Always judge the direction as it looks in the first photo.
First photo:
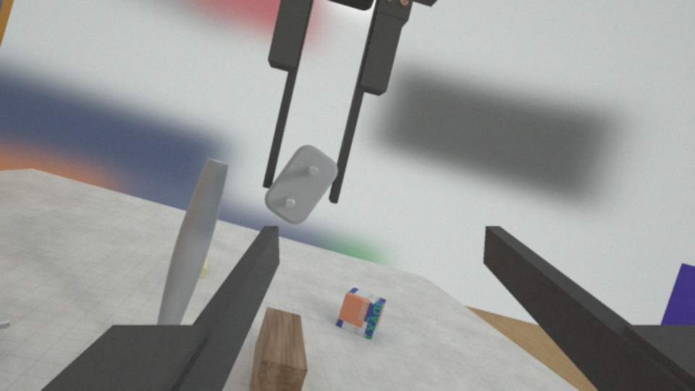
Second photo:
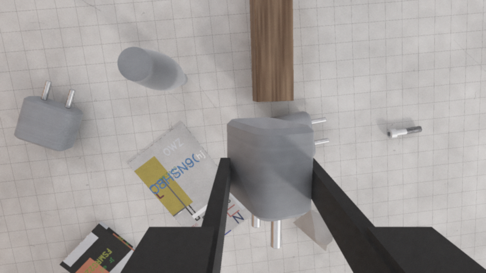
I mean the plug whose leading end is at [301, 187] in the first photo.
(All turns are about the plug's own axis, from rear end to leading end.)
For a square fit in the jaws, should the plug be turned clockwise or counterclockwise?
Counterclockwise
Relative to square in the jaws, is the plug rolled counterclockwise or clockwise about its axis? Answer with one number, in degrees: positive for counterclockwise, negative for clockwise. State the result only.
-22
